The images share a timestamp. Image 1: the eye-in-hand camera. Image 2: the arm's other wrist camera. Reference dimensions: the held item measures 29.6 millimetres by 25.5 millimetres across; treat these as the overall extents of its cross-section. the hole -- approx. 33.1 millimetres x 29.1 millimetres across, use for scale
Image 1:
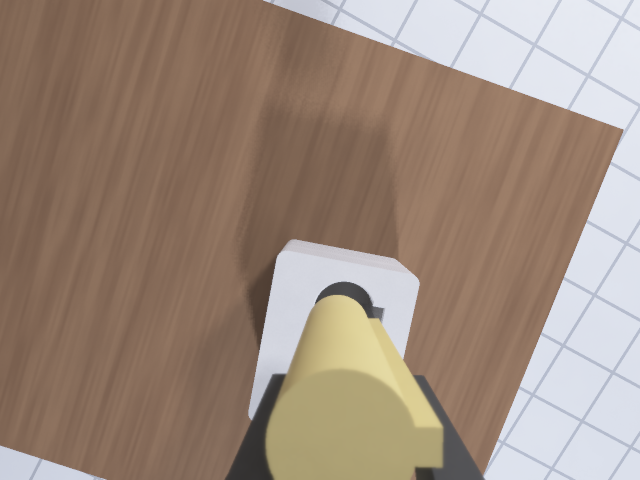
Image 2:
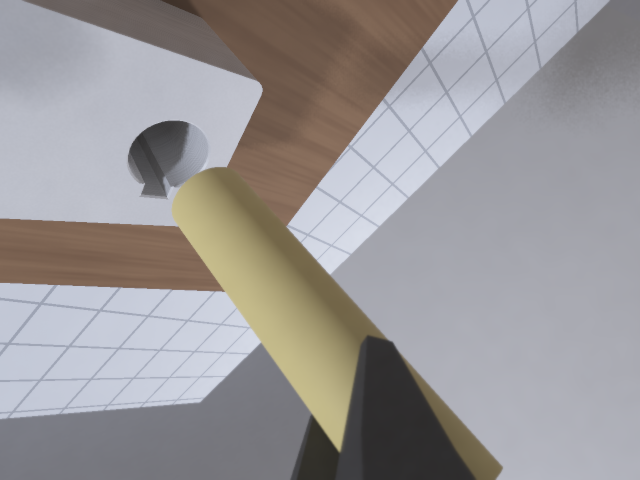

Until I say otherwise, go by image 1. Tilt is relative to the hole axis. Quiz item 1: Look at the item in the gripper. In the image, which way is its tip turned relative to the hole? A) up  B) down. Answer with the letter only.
B
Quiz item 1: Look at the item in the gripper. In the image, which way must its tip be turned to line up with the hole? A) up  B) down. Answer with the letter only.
A
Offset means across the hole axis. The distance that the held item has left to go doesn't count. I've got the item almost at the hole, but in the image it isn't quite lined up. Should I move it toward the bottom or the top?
bottom
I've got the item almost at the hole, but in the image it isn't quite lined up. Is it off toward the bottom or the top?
top
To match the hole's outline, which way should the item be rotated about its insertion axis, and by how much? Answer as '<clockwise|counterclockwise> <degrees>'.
clockwise 10.4
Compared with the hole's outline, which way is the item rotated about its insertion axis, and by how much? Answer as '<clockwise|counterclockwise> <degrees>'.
counterclockwise 10.4
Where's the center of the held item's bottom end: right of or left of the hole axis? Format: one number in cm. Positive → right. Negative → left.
-0.42
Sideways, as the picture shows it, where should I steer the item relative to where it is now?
Further right
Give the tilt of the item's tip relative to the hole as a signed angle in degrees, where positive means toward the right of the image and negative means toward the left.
+1.7°
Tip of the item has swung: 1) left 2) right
2
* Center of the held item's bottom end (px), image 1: [337, 325]
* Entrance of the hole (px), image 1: [343, 311]
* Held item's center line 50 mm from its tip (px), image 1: [338, 357]
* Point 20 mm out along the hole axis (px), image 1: [346, 323]
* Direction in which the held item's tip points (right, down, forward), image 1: [0.03, 0.01, 1.00]
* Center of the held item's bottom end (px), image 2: [209, 199]
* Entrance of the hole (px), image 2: [170, 156]
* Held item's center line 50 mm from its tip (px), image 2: [298, 311]
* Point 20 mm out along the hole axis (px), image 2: [190, 191]
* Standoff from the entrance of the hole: 3.00 cm
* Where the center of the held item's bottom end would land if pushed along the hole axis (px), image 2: [178, 147]
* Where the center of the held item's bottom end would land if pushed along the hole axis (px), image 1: [335, 307]
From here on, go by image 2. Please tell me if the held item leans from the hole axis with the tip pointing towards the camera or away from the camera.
Towards
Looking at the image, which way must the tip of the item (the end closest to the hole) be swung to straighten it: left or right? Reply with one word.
right
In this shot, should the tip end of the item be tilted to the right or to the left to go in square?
It should be tilted to the right.
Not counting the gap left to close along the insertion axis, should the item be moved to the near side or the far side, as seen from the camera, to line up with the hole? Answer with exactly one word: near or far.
far
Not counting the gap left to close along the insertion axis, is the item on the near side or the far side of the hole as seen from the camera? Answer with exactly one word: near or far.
near
